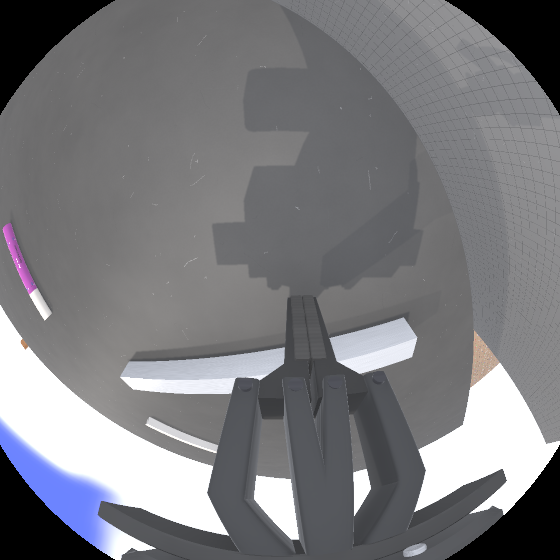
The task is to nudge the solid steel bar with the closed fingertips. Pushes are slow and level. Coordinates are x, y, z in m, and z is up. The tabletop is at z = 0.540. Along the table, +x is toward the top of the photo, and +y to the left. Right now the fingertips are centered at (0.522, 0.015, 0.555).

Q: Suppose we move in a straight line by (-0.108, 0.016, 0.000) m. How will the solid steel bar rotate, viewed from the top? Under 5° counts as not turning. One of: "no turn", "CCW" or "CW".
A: CW
